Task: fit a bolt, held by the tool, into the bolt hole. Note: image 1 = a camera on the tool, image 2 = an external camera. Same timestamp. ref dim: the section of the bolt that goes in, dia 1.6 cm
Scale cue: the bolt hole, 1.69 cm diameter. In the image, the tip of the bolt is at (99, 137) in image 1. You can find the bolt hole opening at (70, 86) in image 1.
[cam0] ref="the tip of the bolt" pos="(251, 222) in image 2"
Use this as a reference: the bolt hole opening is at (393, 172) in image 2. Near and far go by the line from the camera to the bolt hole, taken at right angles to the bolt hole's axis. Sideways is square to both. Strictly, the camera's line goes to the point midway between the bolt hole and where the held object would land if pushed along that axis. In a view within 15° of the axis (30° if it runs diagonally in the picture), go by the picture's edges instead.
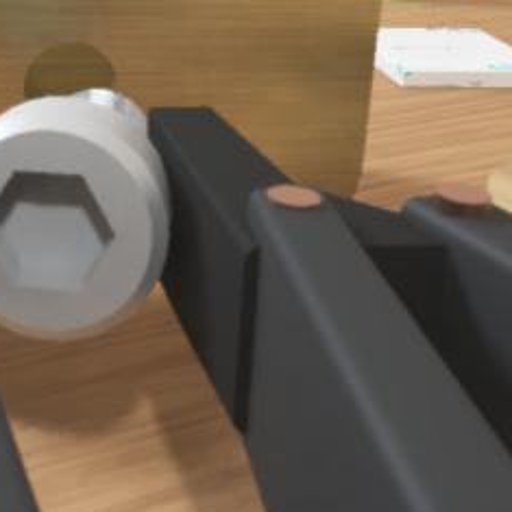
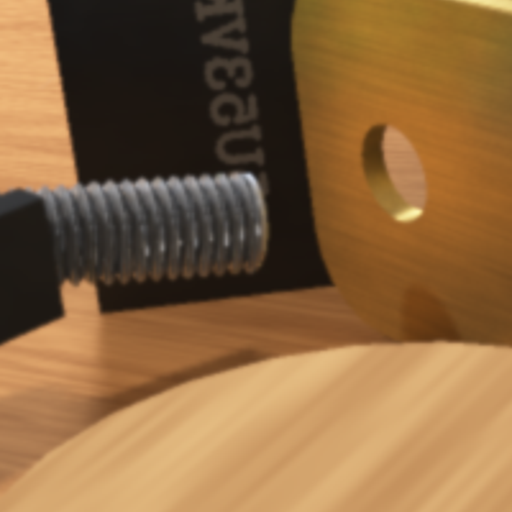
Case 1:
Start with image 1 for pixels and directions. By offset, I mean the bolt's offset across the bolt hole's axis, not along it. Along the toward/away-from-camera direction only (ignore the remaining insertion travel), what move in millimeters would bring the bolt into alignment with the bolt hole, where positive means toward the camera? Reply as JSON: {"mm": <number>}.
{"mm": -0.9}
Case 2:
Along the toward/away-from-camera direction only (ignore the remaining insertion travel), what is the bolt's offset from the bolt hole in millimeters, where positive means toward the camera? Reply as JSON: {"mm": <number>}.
{"mm": 0.9}
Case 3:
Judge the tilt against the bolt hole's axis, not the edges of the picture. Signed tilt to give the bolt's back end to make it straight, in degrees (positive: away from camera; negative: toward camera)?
+17°
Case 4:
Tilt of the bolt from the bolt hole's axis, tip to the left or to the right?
right
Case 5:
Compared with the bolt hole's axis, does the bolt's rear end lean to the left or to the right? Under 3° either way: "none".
left
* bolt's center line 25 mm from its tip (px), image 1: (81, 168)
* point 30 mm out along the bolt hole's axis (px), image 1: (100, 146)
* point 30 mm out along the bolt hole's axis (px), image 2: (245, 230)
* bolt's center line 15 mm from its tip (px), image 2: (160, 229)
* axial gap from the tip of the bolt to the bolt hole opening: 28.6 mm
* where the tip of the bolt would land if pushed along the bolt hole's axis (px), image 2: (392, 167)
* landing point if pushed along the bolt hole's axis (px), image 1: (70, 81)
